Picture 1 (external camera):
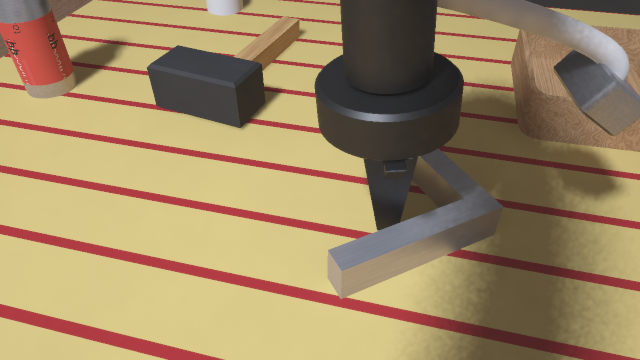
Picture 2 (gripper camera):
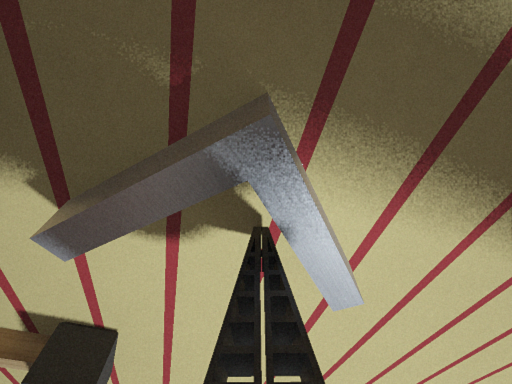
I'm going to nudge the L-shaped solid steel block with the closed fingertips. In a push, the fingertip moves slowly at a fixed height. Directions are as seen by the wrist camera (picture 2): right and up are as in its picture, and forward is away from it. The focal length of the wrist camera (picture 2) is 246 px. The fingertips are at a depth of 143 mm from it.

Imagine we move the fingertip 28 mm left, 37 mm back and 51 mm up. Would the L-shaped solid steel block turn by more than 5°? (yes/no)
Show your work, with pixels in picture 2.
The push goes from (261, 235) to (198, 132).
In picture 2, it goes mostly up.
The center of mass is at (235, 209). Projected to the push's height, it's at (236, 199).
The push's line passes through the center of mass.
Pushing up, through the center of mass, slides it with almost no turn.
Answer: no
